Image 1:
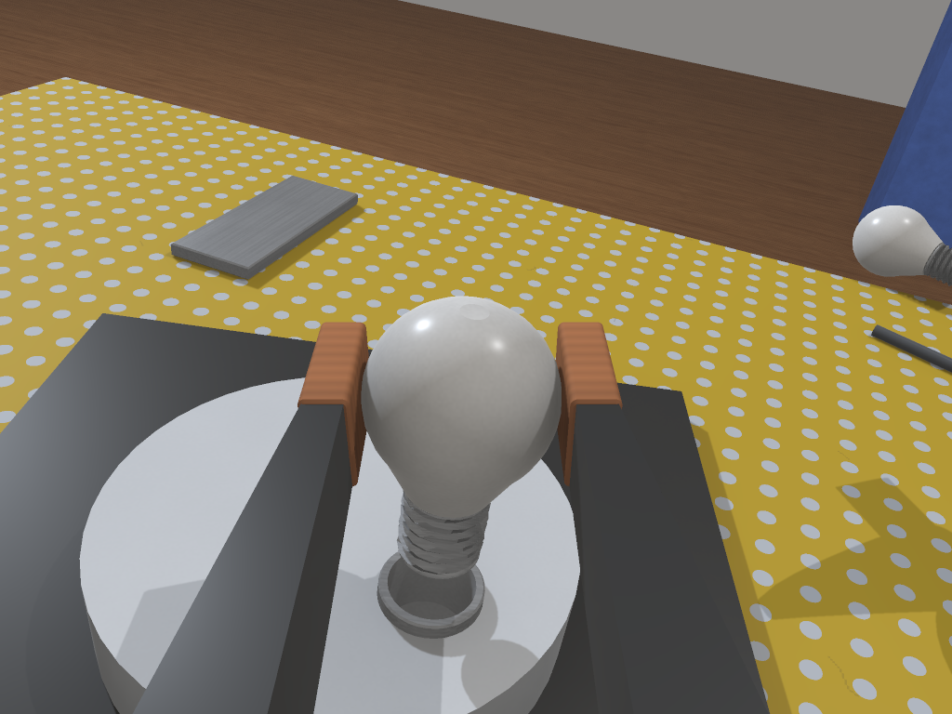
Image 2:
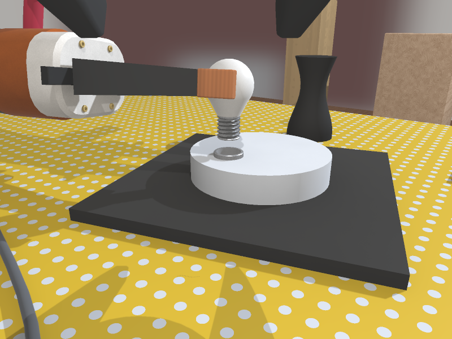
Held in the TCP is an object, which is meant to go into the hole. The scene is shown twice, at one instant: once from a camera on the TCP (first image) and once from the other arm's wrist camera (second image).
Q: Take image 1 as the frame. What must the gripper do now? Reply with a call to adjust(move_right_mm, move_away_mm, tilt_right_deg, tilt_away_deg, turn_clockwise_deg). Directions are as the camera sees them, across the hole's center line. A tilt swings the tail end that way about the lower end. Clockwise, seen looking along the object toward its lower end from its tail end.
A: adjust(-0.3, -0.1, 0, 0, 0)
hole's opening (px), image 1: x=432, y=582
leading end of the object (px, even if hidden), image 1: x=438, y=547
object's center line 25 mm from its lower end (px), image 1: x=453, y=451
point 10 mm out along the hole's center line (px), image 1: x=437, y=548
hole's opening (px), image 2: x=228, y=151
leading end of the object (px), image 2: x=228, y=137
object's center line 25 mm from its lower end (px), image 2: x=228, y=103
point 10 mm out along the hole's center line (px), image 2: x=228, y=138
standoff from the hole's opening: 10.2 mm
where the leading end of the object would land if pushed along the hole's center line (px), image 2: x=228, y=151
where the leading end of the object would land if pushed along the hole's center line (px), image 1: x=433, y=582
